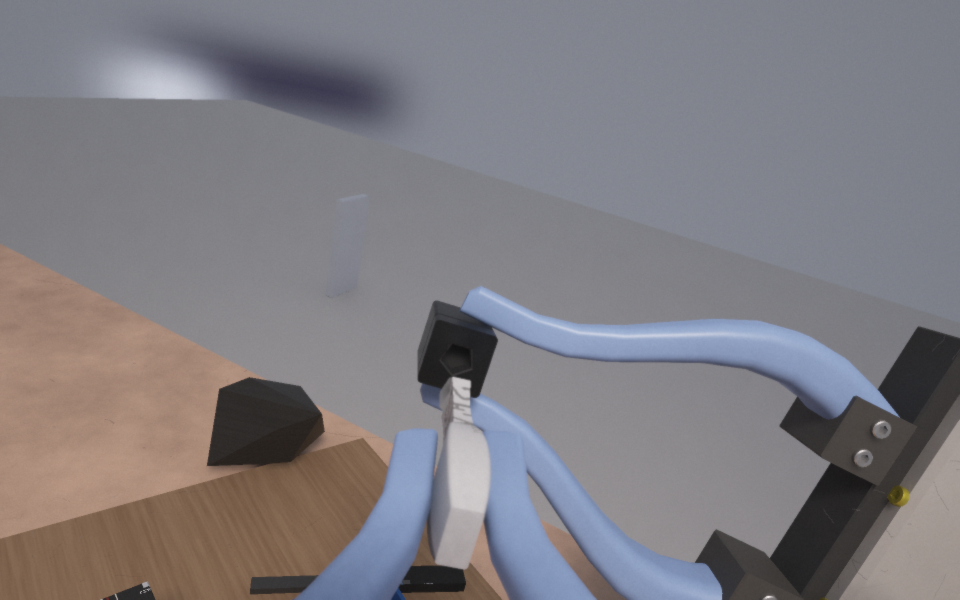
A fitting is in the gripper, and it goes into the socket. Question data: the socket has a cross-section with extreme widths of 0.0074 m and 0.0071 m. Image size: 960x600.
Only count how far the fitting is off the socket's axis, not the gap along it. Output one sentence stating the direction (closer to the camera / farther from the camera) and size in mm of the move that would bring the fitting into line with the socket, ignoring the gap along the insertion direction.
Move it 3.8 mm closer to the camera.

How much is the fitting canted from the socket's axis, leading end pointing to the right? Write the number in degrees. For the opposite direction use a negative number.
4

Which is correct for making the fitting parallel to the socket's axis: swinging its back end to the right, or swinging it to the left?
right

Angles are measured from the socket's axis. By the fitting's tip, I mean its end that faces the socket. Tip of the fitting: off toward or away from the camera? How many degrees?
Toward, 7°

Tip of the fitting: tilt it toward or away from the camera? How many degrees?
Away, 7°

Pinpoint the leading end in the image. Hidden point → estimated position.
[455, 388]

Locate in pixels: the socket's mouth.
[457, 359]

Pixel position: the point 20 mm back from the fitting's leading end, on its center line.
[456, 436]

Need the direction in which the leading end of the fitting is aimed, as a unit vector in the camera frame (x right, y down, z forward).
[-0.03, -0.32, 0.95]

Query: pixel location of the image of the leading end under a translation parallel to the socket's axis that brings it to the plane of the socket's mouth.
[453, 376]
